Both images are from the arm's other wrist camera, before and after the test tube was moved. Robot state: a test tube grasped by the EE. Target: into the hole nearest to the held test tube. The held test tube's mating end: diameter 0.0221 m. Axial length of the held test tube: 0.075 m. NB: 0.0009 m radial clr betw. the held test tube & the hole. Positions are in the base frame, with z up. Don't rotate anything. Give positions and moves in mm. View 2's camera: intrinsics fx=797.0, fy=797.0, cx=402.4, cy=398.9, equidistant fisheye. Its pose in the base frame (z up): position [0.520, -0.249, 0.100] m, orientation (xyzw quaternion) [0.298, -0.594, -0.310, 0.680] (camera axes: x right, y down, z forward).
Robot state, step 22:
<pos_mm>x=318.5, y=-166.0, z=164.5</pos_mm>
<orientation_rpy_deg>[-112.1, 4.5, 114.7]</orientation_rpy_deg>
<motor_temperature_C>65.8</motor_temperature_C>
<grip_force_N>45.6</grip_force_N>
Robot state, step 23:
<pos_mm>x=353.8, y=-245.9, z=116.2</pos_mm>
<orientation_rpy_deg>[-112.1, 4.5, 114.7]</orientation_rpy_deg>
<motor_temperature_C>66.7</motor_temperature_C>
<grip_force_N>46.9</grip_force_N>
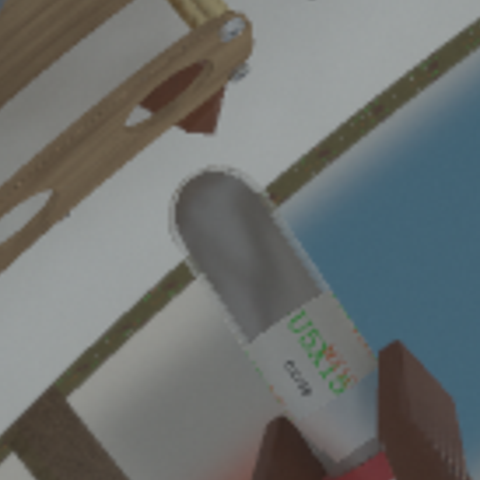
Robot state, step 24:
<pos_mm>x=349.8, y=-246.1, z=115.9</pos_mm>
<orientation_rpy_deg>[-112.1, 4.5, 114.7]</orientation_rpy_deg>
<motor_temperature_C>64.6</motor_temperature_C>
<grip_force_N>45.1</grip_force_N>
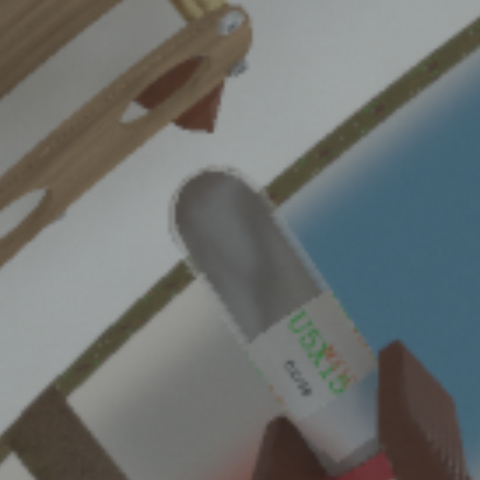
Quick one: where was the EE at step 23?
x=353.8, y=-245.9, z=116.2

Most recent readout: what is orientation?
[-112.1, 4.5, 114.7]
